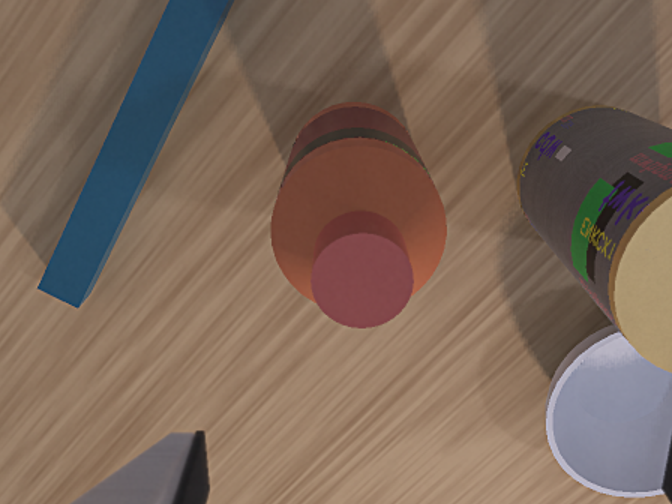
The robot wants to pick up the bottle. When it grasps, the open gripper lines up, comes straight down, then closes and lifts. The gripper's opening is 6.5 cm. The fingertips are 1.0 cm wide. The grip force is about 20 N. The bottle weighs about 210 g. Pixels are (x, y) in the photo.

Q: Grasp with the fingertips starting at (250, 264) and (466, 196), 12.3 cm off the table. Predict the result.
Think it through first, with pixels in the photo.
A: Way in: clear.
The fingers overlap it by 1.5 cm from their tips.
Width at the pads: 2.5 cm
Once gripped, the pads press on it about 15° from head-on.
Weight: about 210 g
Center of mass: (355, 200), 1.0 cm horizontally from the middle of where it's gripped
The pads can hold that.
Answer: It's held firmly, and lifts cleanly.
